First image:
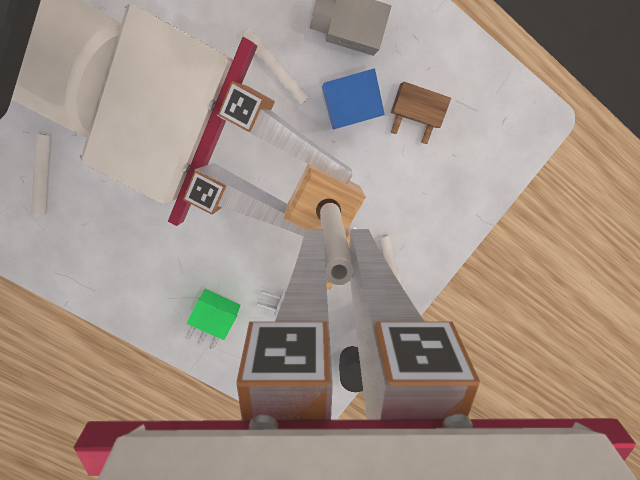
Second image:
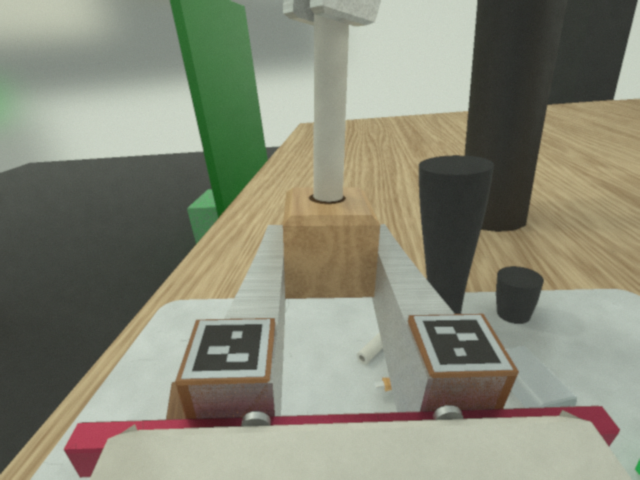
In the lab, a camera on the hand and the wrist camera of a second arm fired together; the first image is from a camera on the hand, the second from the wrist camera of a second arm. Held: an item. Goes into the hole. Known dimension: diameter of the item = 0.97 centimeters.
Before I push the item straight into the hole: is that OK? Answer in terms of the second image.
Not yet. Shift the item 1.2 mm toward the viewer. Then guide it straight in.
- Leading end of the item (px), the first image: (330, 212)
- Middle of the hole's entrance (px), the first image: (328, 210)
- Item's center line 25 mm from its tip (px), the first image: (332, 229)
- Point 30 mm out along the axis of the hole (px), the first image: (331, 230)
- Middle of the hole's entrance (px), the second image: (327, 197)
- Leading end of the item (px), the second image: (328, 196)
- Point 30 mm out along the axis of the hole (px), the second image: (329, 101)
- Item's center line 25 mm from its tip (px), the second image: (329, 118)
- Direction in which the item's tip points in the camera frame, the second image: [-0.01, 0.90, 0.43]
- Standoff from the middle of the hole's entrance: 0.2 mm
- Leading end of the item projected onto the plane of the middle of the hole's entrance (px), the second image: (328, 196)
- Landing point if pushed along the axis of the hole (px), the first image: (330, 212)
